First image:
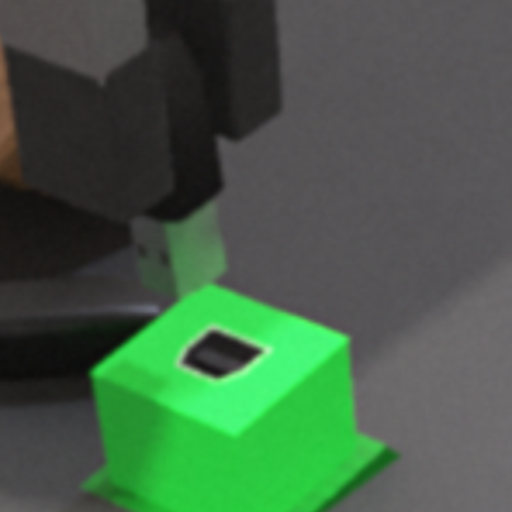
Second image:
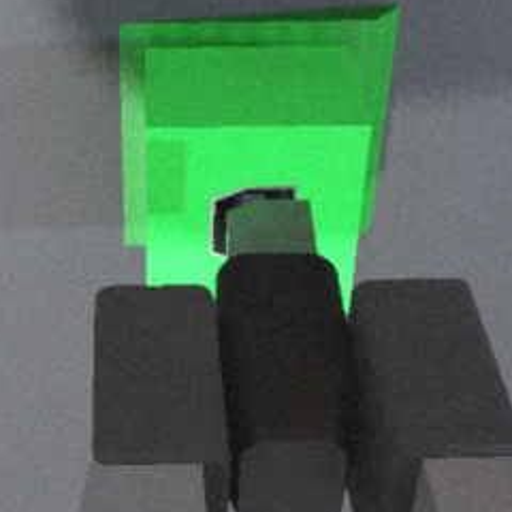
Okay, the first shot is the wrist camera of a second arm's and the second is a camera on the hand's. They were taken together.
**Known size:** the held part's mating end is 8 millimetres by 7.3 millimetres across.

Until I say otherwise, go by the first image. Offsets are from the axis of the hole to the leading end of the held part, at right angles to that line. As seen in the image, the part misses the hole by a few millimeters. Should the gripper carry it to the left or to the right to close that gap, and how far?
To the right, 3 mm

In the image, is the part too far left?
Yes

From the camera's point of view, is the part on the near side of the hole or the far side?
The far side.

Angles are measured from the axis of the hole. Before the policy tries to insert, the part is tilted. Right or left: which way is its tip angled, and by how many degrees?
Right, 2.4 degrees
